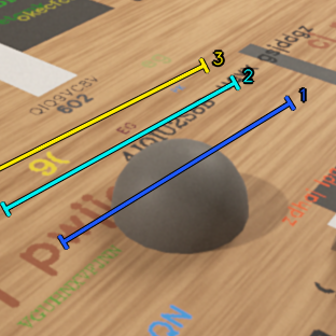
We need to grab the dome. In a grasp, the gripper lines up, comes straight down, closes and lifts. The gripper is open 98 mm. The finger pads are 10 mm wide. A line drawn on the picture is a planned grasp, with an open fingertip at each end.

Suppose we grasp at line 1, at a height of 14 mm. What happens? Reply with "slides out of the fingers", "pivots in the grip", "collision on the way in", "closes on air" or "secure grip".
slides out of the fingers
